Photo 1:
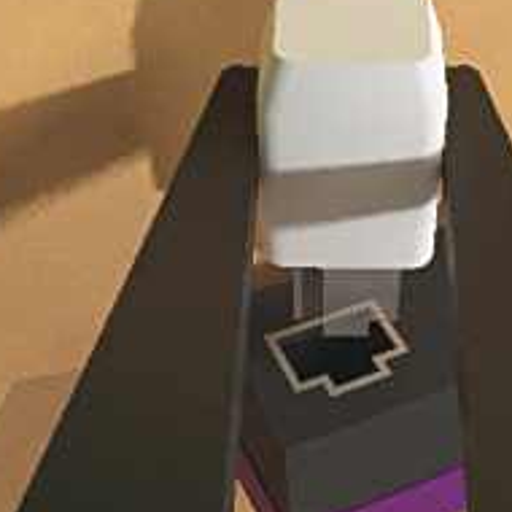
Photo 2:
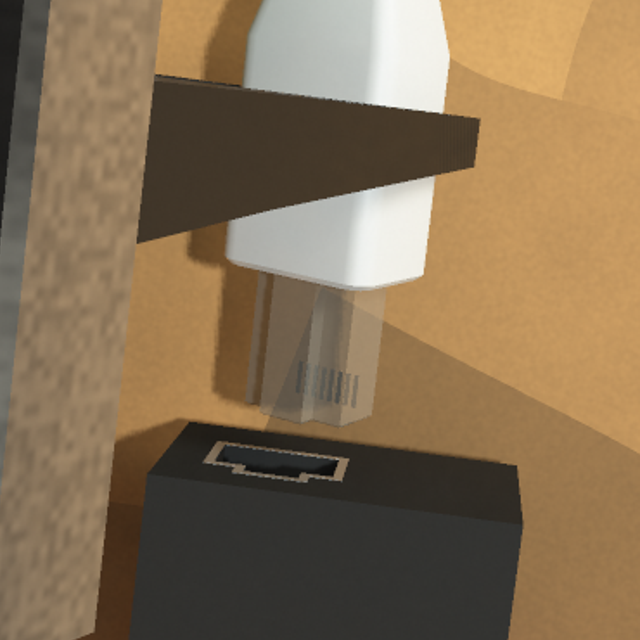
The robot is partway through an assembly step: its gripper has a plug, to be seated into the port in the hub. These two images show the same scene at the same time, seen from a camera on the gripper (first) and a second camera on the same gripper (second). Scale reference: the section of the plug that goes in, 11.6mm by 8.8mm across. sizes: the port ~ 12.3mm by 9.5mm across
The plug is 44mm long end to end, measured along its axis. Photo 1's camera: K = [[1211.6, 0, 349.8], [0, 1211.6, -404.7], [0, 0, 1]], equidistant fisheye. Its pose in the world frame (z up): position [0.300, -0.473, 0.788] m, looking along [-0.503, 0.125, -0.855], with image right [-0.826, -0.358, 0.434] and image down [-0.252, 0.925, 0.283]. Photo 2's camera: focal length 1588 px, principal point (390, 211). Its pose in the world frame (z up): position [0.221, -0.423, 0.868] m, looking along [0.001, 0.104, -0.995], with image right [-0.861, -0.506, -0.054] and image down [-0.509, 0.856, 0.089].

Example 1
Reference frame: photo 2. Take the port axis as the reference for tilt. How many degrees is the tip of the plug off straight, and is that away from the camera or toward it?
2.6°, away from the camera
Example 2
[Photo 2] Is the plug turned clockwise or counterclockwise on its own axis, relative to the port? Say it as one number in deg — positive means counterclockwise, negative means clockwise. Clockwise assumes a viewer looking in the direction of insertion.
-25.7
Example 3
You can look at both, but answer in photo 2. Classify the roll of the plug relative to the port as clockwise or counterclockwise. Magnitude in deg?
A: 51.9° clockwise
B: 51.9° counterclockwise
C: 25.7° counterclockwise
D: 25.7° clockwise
D
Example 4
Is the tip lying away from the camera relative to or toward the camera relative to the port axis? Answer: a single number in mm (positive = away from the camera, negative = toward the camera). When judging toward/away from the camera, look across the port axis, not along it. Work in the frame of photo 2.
2.0
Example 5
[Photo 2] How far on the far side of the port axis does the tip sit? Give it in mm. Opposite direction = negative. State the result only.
2.0
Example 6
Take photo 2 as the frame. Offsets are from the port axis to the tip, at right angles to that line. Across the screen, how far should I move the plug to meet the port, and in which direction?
2.5 mm to the left
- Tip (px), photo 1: (345, 298)
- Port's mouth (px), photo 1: (336, 344)
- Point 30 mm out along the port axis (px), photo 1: (333, 173)
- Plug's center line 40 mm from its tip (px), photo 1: (352, 53)
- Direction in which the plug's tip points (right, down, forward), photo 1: [-0.02, 0.93, 0.36]
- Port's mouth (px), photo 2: (277, 460)
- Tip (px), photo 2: (308, 410)
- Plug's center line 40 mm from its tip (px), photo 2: (351, 28)
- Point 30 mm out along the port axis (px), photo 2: (311, 174)
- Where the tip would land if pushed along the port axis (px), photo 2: (302, 458)
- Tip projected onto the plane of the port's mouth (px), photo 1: (345, 324)
